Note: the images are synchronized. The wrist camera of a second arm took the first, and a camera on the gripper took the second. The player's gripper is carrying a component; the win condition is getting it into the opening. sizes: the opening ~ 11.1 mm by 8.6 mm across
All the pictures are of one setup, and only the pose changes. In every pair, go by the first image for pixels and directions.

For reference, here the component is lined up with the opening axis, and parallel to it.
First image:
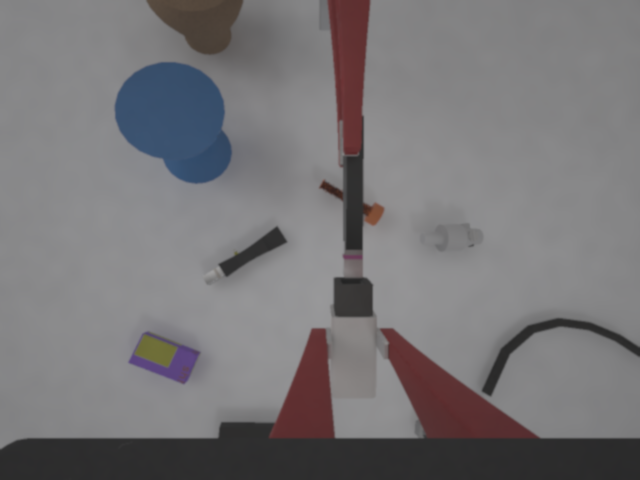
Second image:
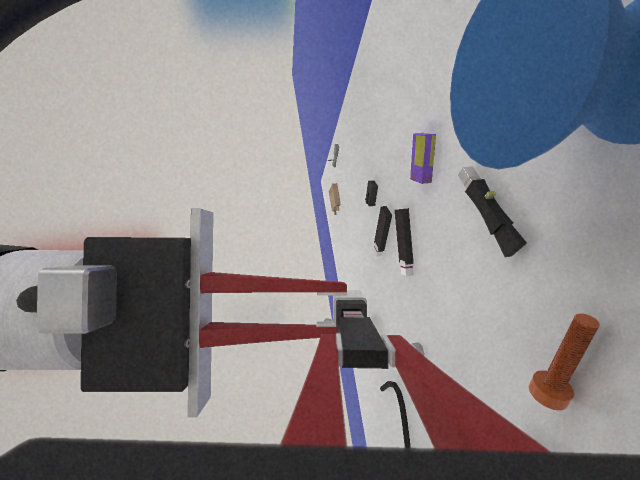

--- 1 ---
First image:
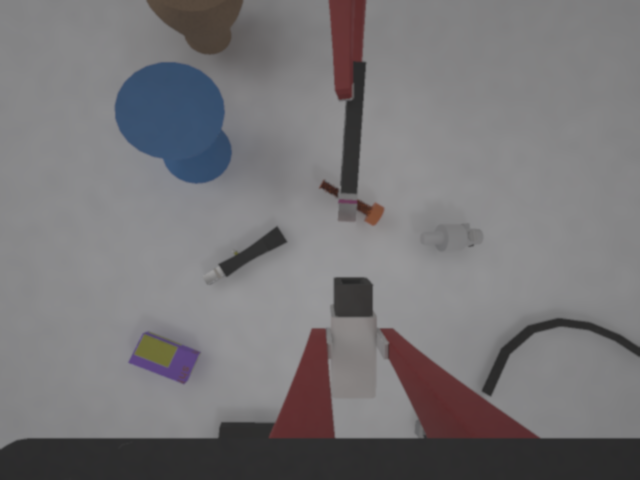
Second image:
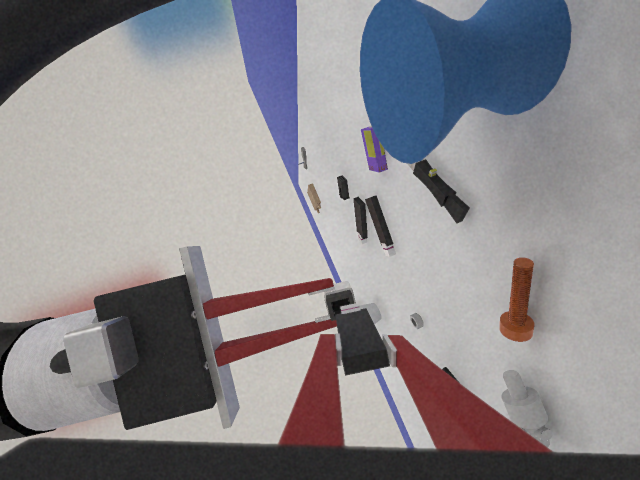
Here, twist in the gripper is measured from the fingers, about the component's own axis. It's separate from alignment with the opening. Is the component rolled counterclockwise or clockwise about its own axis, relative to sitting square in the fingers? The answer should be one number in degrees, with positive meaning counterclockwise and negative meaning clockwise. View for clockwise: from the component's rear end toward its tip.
+13
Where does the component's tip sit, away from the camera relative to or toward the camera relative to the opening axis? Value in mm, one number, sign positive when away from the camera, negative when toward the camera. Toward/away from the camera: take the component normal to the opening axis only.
+4.2
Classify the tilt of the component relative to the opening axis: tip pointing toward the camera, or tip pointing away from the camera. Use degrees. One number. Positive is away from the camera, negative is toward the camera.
0
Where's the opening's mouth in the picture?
(352, 280)
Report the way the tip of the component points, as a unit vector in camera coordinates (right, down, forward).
[-0.06, 1.00, 0.05]

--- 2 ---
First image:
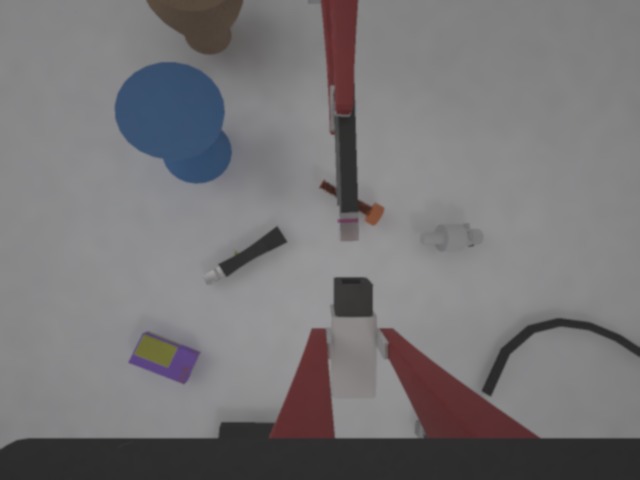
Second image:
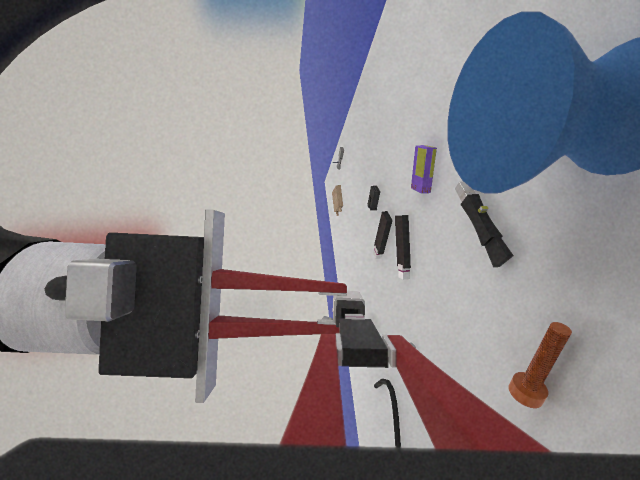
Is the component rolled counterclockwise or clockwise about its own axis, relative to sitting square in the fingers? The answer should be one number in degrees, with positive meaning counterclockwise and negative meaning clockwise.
0
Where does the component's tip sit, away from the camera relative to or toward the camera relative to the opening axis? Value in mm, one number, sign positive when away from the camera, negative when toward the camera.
+0.4
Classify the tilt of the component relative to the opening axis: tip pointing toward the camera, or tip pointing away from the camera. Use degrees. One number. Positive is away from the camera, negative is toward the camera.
+1
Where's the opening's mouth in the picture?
(352, 280)
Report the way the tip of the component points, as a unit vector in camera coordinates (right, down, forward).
[0.04, 1.00, 0.07]

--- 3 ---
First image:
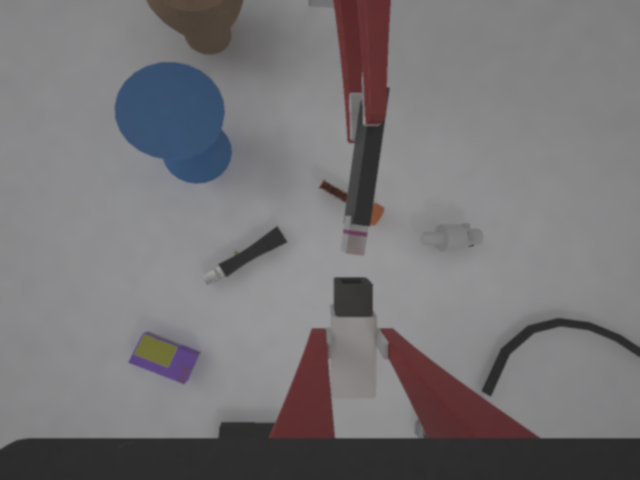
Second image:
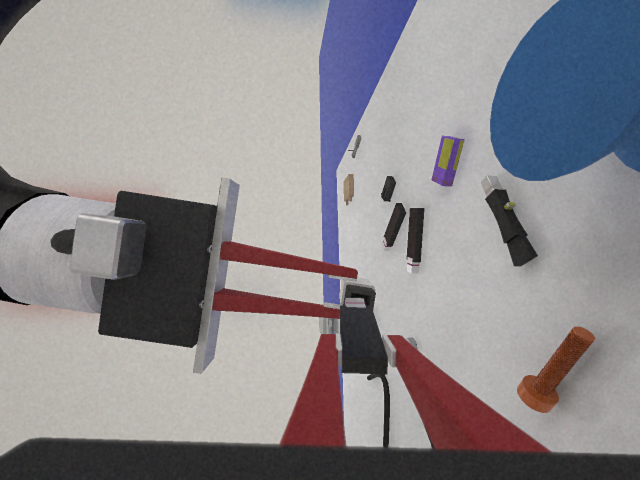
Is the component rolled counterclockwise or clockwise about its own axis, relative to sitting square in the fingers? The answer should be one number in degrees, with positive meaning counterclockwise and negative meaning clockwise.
0
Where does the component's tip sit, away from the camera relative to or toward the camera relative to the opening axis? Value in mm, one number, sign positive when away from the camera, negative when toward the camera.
-4.4
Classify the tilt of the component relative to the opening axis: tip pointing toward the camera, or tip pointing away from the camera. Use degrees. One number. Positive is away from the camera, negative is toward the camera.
-1
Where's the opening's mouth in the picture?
(352, 280)
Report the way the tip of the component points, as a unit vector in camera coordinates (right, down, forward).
[-0.13, 0.99, 0.05]

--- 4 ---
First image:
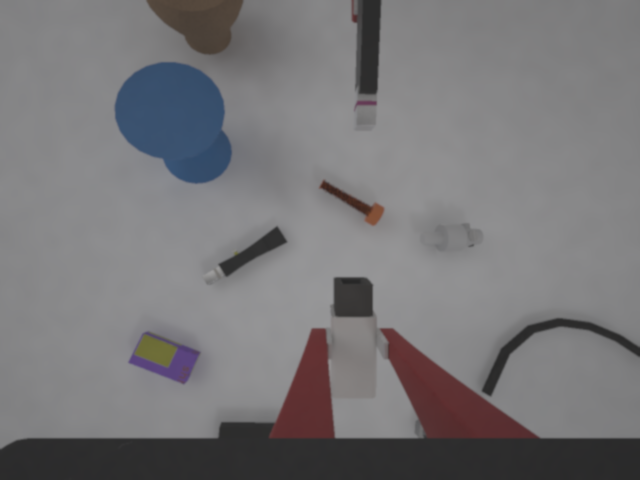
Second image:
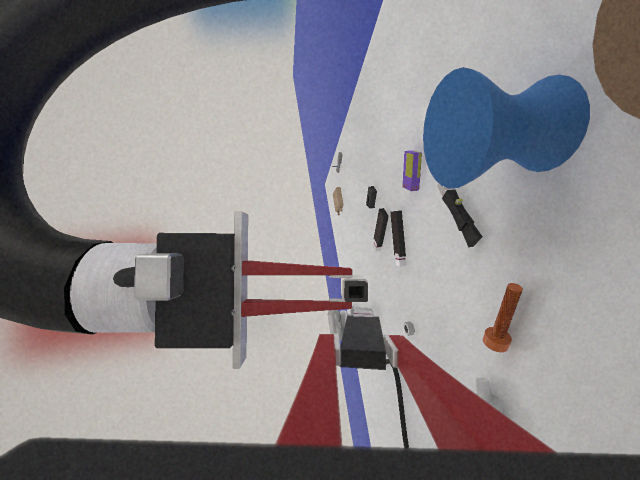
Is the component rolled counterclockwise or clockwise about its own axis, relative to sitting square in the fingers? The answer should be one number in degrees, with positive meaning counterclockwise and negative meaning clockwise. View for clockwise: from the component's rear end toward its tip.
0
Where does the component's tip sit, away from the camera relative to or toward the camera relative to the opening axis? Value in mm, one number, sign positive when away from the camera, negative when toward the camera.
-1.2
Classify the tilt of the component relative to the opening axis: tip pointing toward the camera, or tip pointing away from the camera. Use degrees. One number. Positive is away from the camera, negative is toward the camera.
+6
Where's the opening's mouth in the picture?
(352, 280)
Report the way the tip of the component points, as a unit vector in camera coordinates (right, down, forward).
[-0.01, 0.99, 0.17]
